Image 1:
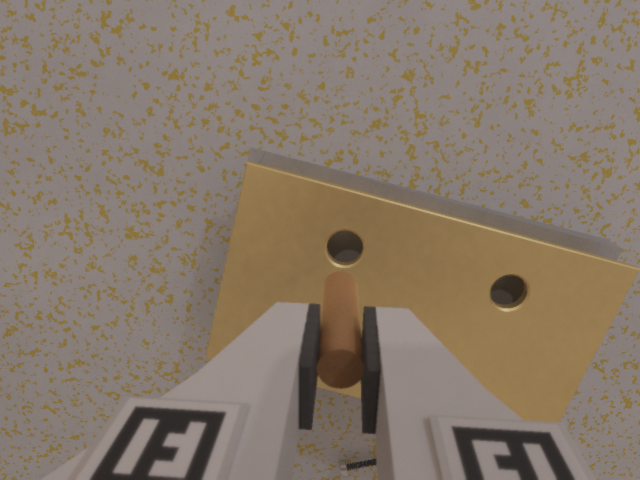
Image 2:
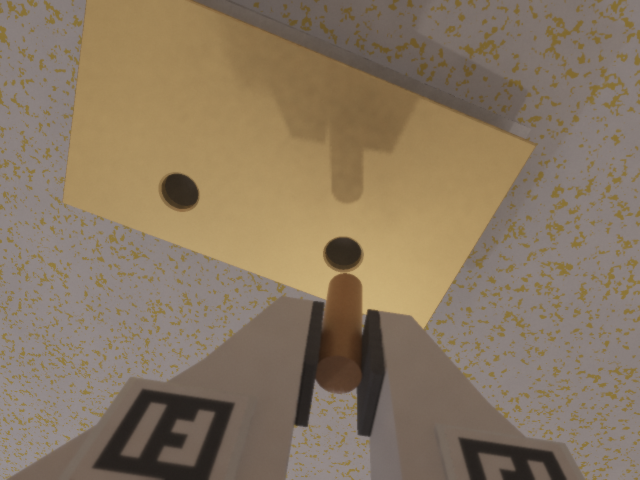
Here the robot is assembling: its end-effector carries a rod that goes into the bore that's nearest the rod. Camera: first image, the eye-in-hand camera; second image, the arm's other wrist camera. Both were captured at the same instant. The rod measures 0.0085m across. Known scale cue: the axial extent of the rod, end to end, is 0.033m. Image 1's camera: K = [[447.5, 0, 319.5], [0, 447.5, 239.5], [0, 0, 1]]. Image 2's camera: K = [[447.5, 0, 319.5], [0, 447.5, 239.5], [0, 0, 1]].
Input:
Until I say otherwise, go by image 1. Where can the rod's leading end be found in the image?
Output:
(340, 286)

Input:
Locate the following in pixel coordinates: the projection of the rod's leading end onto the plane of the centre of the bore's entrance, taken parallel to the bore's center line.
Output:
(340, 256)

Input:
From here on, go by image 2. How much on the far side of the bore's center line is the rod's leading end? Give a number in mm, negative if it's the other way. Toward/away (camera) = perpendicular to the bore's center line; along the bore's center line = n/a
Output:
-2.4

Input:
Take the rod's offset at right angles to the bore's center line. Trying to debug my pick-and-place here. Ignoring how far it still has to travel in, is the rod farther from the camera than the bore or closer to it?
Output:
Closer

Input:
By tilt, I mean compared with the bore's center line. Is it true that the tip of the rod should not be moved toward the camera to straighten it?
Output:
No

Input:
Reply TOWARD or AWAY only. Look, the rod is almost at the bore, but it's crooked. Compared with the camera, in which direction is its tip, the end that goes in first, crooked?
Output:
AWAY

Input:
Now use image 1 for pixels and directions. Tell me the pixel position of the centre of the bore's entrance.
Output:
(344, 248)

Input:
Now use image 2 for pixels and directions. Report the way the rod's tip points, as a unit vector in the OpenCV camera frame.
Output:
[0.09, -0.38, 0.92]

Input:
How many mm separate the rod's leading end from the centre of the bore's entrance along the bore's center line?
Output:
22.3 mm

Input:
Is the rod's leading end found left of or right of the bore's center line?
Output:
right

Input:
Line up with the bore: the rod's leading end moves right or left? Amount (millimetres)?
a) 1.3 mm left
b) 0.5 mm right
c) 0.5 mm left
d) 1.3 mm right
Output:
a

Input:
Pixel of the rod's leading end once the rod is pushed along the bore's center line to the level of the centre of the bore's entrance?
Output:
(348, 248)

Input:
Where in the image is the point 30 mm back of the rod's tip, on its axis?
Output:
(338, 365)

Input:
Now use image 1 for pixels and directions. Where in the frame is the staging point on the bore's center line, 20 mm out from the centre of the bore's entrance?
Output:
(344, 274)

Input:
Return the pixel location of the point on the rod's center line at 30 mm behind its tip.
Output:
(340, 360)

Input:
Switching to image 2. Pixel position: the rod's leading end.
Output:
(345, 288)

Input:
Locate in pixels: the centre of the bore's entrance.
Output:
(343, 254)
